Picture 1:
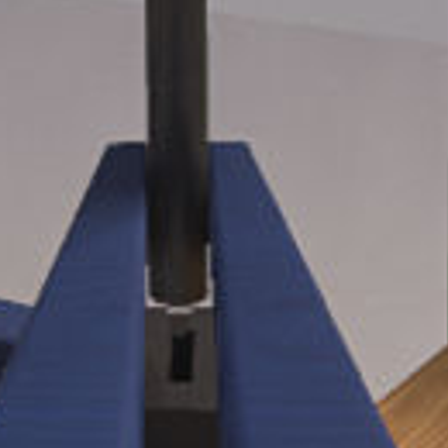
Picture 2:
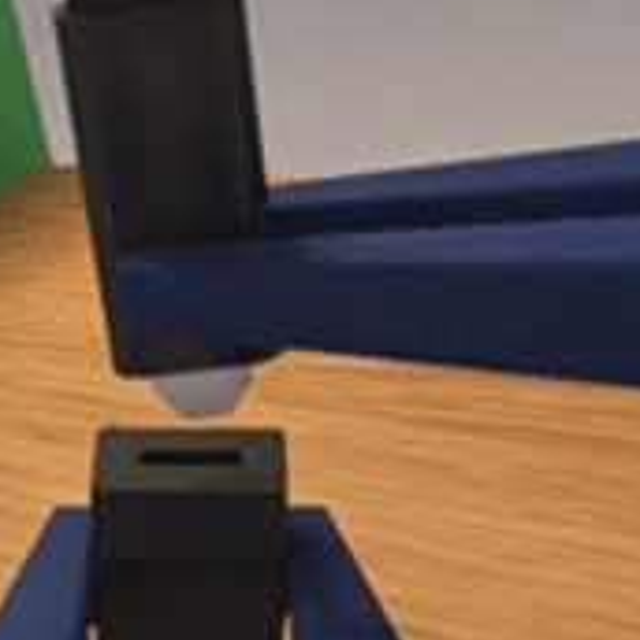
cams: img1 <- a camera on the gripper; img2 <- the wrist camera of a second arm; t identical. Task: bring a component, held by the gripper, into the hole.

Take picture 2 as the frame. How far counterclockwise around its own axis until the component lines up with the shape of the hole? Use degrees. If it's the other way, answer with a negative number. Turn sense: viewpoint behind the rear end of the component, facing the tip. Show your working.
Across its tip, its midline runs from [183, 417] to [232, 411]
Matched to the hole, that would run from [183, 417] to [232, 412]
So it's rolled about 2° counterclockwise
Final answer: -2
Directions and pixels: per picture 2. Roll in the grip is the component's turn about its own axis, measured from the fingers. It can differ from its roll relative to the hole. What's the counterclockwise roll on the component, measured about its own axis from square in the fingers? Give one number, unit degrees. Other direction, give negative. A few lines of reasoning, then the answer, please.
Across its tip, its midline runs from [183, 417] to [232, 411]
Square in the fingers, that would run from [183, 417] to [232, 411]
So it's rolled about 0°
Final answer: 0
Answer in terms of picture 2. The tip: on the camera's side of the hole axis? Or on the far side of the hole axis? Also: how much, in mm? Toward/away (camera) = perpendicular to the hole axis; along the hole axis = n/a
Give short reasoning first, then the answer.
Picture 2: tip at [208, 414], hole at [190, 457]
Picture 1: tip at [179, 326], hole at [181, 354]
Let g be the gap along the axis, d the offset away from picture 2's camera, and s the offset to the right in picture 2
s ≈ 1.6 mm
In picture 2 it looks 3.9 mm out along the axis: 0.85 g + 0.53 d = 3.9
In picture 1 it looks -0.2 mm across the axis (right is positive): 1.0 d - 0.03 s = -0.2
Solving: g = 4.7 mm, d = -0.2 mm
Final answer: camera's side, 0.2 mm
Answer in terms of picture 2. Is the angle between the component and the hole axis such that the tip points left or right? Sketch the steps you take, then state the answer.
Tip at [208, 414]
30 mm back along its center line: [163, 106]
If it were straight, that would be at [209, 104]
The difference has a component of 45.8 px left
At about 11.94 px/mm, that's 45.8 / 11.94 = 3.8 mm
Its rear end leans asin(3.8 / 30) = 7° that way, so its tip points right
Final answer: right
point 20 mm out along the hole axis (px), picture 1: [178, 188]
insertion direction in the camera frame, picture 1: [0.02, 0.96, 0.29]
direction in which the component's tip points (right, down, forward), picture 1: [0.01, 0.99, 0.16]
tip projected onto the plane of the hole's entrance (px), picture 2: [207, 458]
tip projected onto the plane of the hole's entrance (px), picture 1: [179, 364]
